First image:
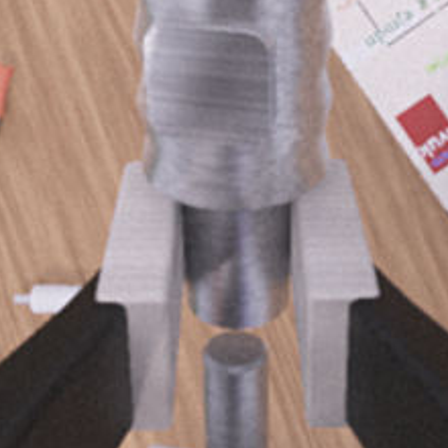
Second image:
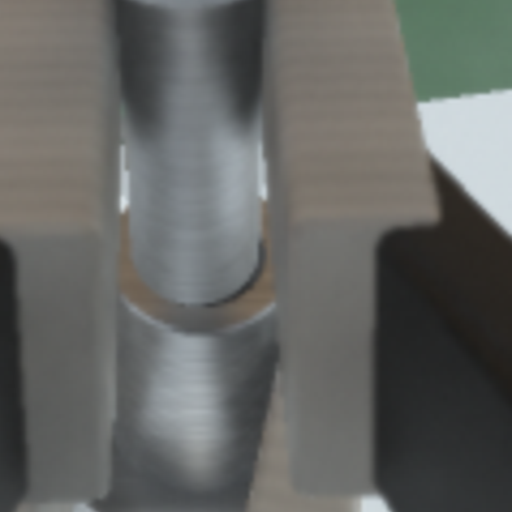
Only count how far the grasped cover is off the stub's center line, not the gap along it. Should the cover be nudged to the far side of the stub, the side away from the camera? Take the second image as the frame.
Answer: No

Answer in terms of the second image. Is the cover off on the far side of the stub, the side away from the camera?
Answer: Yes

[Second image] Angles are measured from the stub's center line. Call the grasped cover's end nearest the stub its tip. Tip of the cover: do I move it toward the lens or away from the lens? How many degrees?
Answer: Toward the lens, 6.0°

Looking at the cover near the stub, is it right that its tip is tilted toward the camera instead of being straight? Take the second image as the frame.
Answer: No
